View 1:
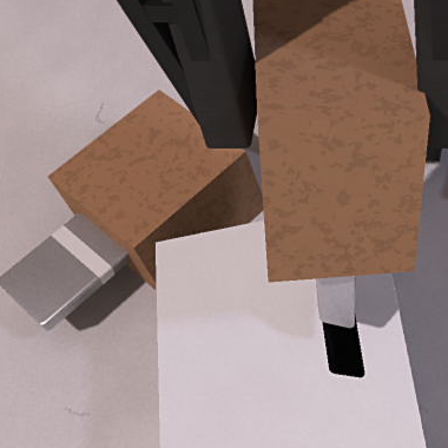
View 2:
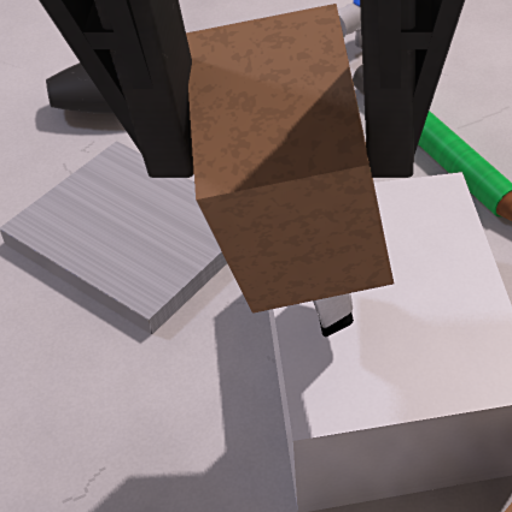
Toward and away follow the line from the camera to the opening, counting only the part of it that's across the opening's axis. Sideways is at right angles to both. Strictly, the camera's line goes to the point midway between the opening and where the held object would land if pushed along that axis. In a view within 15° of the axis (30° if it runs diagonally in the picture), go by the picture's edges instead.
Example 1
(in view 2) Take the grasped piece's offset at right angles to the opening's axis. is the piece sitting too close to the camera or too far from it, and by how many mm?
too close to the camera, 4.9 mm
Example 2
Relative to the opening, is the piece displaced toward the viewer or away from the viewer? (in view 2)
Toward the viewer
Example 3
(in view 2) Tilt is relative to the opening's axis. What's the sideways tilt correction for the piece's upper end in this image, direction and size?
Right, 9°
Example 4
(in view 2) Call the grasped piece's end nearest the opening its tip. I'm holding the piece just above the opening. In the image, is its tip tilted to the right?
Yes
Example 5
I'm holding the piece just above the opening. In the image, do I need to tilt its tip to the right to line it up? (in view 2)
No
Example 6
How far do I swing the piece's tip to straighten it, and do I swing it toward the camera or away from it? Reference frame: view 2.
10°, toward the camera
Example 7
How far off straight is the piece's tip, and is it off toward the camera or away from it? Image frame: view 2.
10°, away from the camera
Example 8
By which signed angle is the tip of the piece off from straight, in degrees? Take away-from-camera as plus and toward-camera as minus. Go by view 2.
+10°
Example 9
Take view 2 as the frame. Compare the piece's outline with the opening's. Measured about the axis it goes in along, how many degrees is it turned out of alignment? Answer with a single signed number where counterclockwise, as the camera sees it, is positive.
-2 degrees
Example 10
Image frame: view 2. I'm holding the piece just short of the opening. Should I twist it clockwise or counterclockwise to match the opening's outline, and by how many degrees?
Counterclockwise, 2 degrees.
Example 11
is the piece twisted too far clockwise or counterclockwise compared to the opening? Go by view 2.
clockwise
